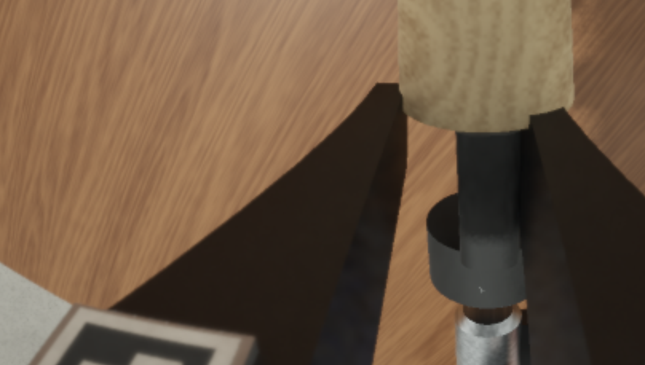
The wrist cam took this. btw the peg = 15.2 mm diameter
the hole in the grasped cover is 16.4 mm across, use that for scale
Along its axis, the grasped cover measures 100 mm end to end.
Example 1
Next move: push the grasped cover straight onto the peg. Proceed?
Yes. It's lined up and straight, so push it straight on.
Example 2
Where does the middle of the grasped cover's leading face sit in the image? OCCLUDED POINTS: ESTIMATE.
[488, 270]
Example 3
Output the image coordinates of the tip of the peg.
[487, 308]
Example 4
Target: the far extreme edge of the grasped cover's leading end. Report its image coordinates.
[488, 238]
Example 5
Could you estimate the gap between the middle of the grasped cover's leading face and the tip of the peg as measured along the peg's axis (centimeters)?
1.06 cm
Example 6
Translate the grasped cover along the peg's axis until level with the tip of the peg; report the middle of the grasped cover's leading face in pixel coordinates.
[489, 307]
